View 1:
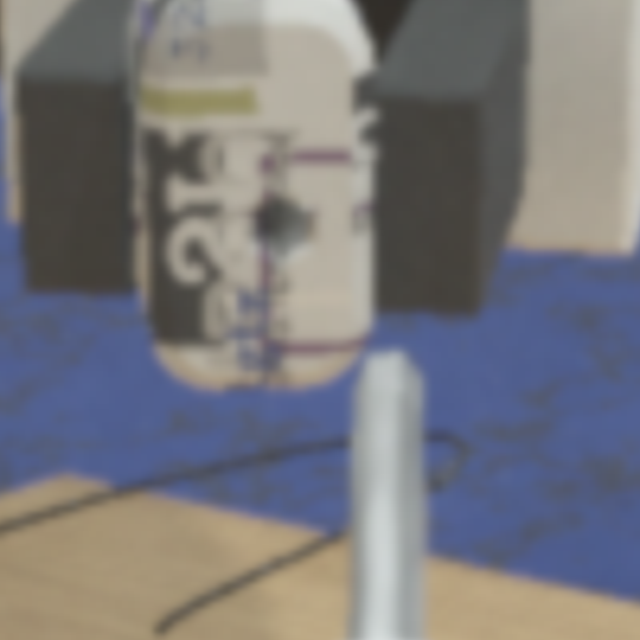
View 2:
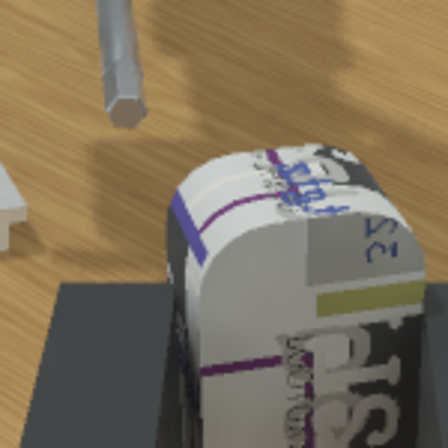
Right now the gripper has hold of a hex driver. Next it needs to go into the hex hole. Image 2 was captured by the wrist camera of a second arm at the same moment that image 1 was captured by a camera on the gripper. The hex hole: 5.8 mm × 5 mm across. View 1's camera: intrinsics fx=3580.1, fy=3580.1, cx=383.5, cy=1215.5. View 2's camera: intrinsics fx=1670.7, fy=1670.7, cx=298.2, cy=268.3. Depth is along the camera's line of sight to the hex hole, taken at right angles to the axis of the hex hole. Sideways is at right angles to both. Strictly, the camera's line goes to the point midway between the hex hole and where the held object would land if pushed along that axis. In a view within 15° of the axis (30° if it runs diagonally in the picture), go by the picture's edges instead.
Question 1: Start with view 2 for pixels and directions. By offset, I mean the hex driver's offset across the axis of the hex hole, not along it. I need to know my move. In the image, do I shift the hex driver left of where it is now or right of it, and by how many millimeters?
Right of it, 2.3 mm
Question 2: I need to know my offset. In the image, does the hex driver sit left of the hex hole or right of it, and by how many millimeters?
Left of it, 2.3 mm
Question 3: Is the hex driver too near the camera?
Yes
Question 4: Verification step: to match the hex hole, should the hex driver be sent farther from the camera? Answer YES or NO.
YES
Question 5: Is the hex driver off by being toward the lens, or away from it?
Toward the lens, 3.7 mm.
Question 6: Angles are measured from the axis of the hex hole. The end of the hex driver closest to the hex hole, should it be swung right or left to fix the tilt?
It should be swung right.
